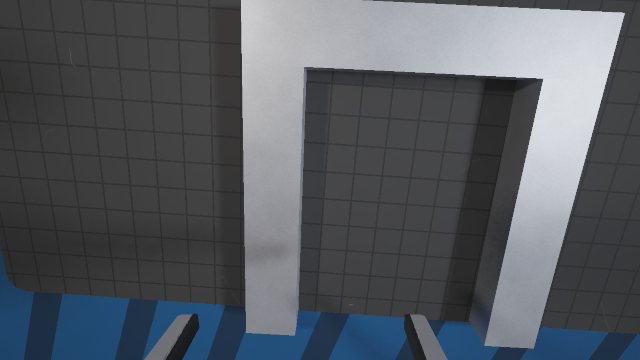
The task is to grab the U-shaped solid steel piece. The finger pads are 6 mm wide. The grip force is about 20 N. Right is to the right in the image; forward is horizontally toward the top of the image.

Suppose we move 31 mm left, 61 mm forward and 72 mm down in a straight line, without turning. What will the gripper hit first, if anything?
Nothing
